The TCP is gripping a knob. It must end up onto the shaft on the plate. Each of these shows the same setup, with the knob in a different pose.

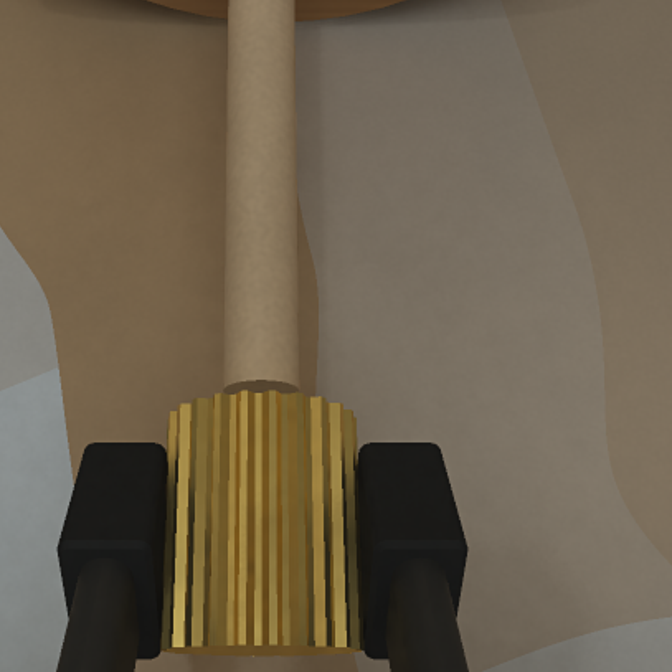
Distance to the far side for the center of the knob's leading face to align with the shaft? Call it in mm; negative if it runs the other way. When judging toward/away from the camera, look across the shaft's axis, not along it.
0.0

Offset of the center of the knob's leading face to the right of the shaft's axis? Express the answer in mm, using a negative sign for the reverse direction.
+0.1

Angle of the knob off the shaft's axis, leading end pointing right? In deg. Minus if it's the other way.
0

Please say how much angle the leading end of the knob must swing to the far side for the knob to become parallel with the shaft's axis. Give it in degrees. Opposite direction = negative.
-3

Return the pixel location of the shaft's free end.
(261, 391)

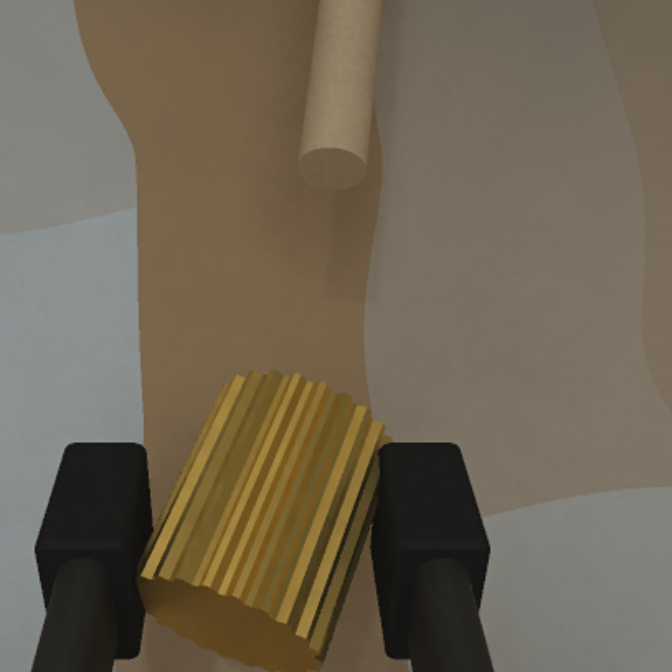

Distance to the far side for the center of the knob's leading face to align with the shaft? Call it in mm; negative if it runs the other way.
-2.2

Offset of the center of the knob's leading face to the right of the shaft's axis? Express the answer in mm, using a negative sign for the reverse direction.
+0.3

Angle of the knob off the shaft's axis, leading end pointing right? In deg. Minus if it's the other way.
+14

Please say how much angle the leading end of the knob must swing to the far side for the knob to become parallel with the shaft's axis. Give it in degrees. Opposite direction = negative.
-11

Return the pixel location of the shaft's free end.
(332, 169)

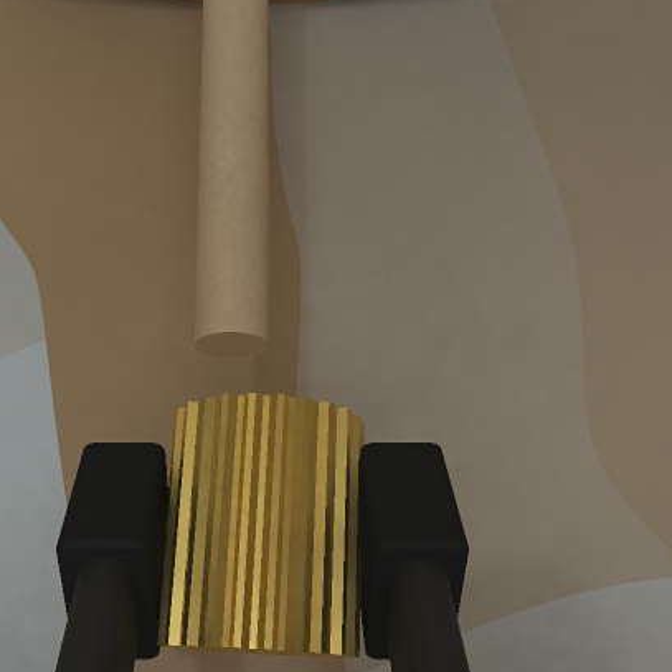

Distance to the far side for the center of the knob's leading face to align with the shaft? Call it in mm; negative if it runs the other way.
+0.8

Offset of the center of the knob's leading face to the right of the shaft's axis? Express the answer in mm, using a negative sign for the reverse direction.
+3.8

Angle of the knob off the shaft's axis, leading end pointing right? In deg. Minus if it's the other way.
+3

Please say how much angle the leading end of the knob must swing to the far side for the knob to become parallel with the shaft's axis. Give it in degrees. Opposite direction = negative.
0

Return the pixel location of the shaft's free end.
(231, 345)

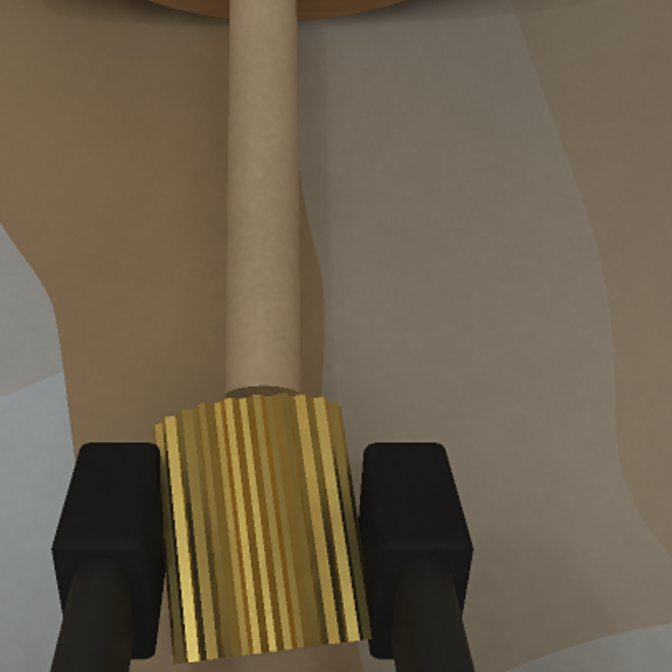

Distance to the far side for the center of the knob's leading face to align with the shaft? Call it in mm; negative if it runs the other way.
-0.2

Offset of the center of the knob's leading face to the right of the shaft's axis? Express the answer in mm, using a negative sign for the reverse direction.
-1.6

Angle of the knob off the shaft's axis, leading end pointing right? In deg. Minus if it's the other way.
-7

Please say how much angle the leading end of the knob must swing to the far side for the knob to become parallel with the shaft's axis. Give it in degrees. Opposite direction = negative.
0

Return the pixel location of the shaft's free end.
(263, 396)

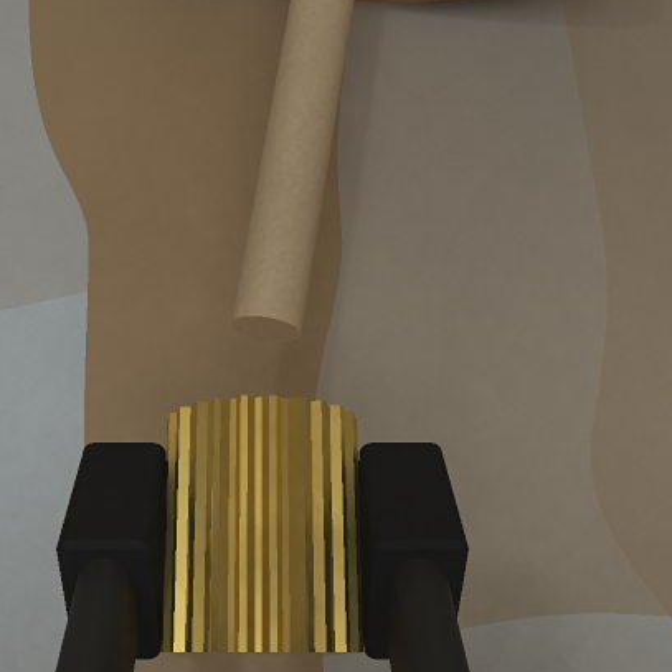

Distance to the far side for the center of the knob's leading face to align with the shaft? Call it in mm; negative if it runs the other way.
+5.3

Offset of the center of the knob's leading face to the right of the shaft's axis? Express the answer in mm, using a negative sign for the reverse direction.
+1.1

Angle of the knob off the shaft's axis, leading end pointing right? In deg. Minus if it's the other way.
-9

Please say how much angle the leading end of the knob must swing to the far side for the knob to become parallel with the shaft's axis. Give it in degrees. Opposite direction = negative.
-1

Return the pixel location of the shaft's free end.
(266, 329)

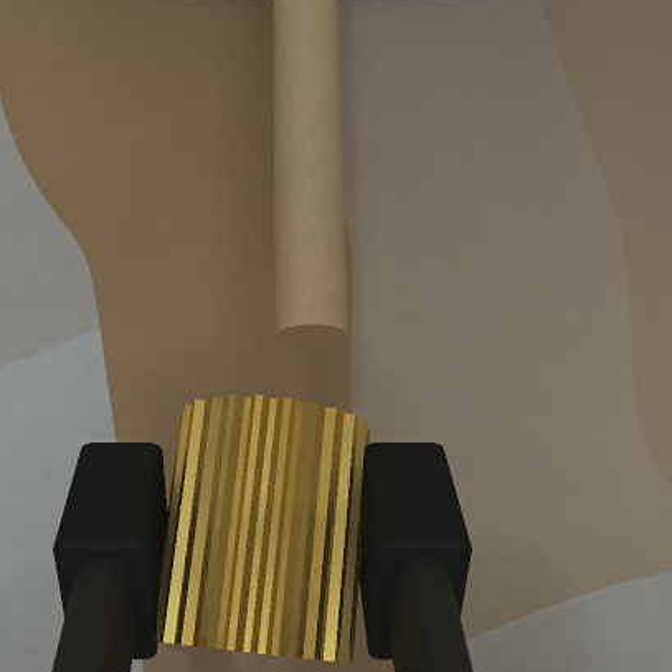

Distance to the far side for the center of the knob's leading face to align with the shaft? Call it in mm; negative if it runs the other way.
+2.1

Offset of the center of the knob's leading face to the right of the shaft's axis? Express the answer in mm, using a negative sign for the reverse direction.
-3.7

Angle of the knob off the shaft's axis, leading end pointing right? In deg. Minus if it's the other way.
+6

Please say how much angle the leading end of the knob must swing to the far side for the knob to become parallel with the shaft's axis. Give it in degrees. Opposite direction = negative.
0

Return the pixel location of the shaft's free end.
(311, 337)

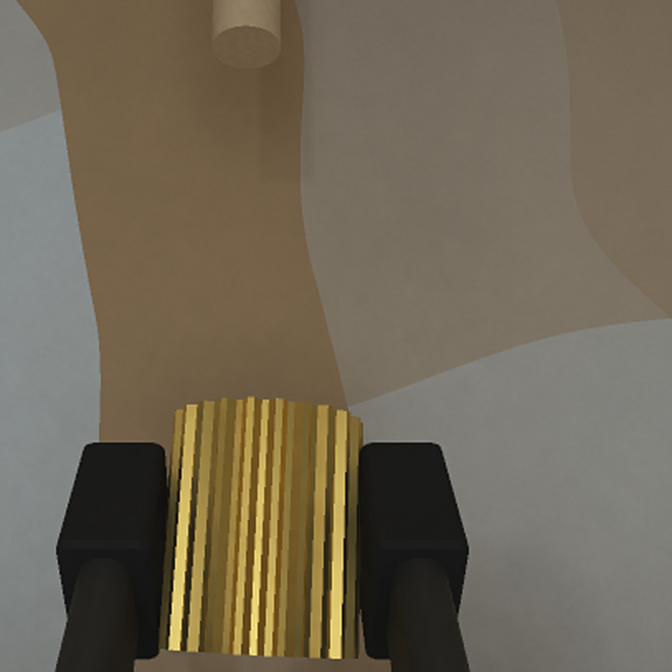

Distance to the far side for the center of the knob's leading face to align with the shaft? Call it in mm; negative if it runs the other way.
-0.2

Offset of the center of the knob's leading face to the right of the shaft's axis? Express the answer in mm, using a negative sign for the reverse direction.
+2.4

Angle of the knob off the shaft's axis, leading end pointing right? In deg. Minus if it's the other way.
+3

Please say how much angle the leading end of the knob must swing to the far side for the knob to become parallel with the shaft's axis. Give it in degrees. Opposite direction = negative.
0

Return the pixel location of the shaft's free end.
(246, 48)

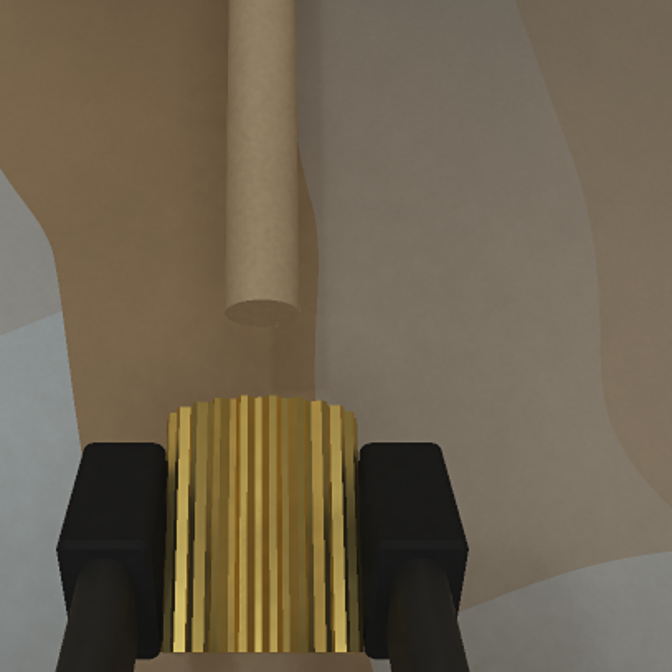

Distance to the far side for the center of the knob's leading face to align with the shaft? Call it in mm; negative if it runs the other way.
0.0

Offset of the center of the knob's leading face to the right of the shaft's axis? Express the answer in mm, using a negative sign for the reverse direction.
0.0

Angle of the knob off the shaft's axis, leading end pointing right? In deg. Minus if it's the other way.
0

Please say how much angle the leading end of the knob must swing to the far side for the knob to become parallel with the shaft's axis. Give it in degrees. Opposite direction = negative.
0

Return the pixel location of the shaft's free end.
(262, 313)
